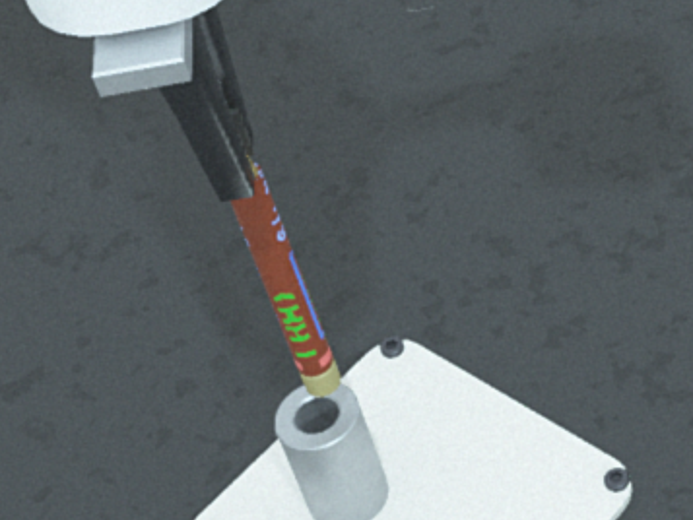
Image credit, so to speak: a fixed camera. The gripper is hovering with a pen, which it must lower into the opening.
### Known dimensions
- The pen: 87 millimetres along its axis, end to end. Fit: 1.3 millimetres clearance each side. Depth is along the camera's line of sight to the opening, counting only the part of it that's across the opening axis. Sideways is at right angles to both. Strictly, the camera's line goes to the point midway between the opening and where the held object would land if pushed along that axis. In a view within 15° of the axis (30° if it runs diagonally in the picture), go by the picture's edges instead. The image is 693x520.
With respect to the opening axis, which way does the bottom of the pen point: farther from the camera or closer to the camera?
Closer

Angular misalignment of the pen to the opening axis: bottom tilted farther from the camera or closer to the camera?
Closer
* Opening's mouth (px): (316, 414)
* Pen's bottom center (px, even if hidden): (324, 385)
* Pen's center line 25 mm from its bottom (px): (298, 318)
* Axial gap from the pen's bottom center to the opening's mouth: 10.3 mm
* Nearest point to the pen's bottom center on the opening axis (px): (306, 389)
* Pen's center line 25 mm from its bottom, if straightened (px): (300, 322)
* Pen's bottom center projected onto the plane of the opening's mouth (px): (333, 410)
